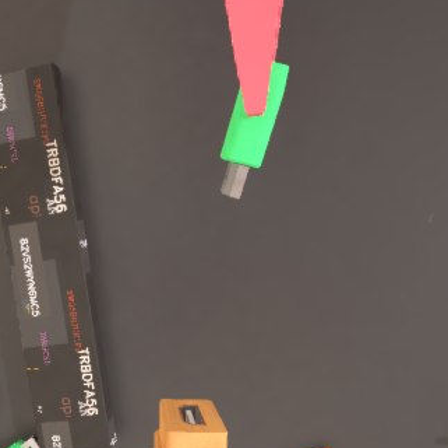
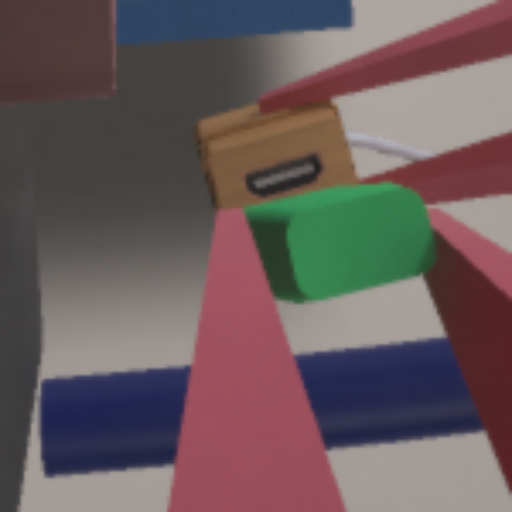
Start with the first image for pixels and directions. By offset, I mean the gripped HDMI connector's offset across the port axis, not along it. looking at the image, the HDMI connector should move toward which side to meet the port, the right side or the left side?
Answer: the left side
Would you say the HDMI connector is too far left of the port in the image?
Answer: No
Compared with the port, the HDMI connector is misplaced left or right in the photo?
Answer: Right
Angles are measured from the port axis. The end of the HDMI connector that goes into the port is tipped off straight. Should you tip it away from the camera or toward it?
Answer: toward
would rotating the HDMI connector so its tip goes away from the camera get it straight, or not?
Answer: no
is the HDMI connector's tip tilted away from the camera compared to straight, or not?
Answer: yes
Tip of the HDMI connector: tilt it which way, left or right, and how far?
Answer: 14° to the right
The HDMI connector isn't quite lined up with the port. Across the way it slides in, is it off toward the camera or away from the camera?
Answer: away
